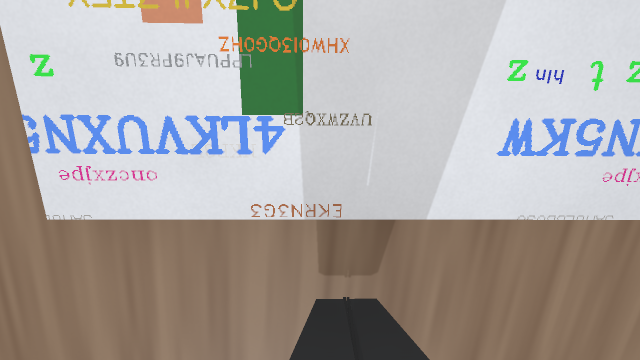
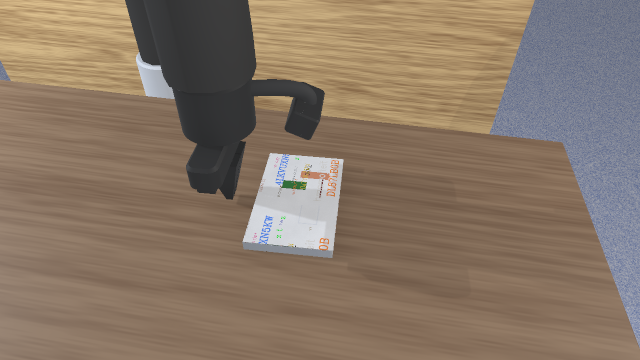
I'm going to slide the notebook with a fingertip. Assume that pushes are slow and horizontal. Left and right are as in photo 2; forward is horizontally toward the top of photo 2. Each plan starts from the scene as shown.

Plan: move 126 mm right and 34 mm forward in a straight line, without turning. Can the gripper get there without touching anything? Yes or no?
No

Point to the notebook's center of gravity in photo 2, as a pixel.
(298, 200)

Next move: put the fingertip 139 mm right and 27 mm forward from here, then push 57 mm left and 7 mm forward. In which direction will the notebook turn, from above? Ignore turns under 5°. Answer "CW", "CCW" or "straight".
CCW

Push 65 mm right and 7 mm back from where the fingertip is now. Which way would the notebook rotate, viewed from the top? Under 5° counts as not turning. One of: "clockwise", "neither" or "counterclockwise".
neither

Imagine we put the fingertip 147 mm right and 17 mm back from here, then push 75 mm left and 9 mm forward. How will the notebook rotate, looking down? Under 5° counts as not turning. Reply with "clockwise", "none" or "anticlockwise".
none

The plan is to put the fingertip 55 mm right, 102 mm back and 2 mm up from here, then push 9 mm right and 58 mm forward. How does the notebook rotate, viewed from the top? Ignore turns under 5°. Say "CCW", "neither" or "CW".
neither

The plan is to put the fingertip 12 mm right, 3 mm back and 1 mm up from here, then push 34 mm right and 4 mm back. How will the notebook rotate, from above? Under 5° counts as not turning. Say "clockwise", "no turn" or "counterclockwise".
no turn

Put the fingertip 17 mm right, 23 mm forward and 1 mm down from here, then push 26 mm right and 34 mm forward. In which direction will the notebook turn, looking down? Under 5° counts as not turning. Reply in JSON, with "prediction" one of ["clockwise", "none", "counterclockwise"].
{"prediction": "clockwise"}

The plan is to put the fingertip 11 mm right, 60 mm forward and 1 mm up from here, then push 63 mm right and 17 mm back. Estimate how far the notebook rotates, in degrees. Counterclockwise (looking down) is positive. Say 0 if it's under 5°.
-24

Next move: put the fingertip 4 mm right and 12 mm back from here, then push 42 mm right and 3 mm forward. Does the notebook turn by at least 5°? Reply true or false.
false
